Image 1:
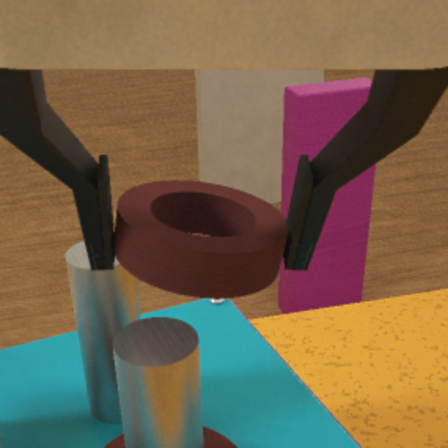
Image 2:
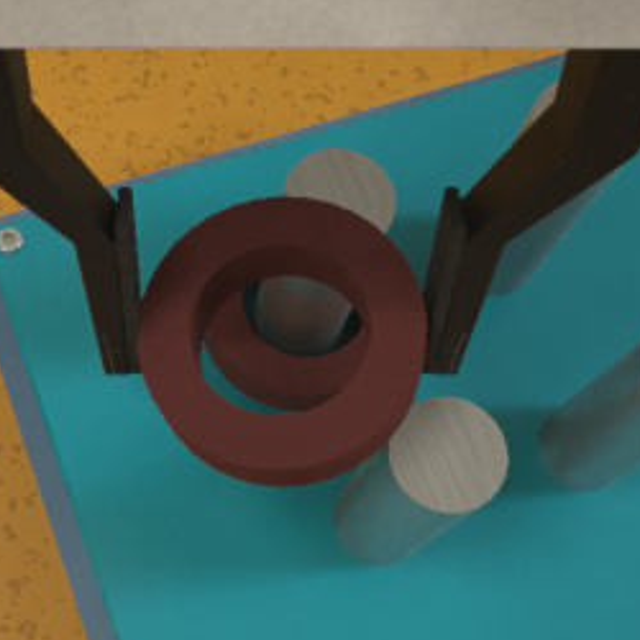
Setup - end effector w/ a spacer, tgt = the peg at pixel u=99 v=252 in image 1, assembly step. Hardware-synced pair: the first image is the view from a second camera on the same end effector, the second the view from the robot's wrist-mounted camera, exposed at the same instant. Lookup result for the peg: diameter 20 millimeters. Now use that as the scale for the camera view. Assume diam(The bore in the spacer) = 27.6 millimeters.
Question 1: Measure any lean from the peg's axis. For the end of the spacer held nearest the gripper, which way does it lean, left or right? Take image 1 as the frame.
right
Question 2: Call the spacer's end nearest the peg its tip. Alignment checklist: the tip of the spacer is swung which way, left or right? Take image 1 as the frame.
left
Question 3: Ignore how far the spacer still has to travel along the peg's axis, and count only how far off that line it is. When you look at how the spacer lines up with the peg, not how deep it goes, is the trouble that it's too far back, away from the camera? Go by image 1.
No
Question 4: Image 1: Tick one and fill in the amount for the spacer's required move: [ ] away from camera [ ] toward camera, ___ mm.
Away from camera, 16.6 mm
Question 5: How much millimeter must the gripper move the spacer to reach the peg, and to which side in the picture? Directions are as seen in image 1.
26.6 mm to the left
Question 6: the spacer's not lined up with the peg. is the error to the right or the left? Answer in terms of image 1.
to the right
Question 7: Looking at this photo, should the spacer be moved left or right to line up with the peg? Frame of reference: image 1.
It should be moved left.
